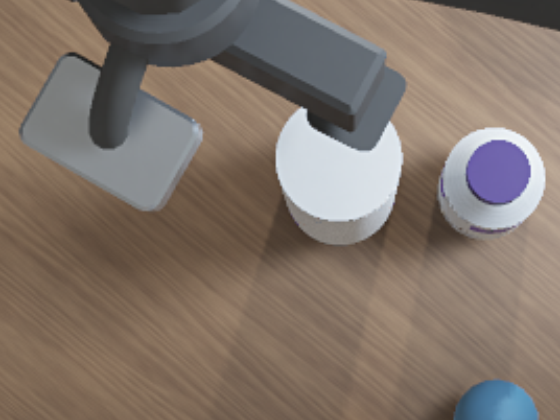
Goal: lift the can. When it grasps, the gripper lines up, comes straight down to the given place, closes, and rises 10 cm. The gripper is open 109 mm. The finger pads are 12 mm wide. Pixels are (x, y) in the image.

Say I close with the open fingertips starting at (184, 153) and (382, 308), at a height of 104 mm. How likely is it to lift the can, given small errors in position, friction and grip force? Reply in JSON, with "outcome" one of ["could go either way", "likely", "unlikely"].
{"outcome": "unlikely"}
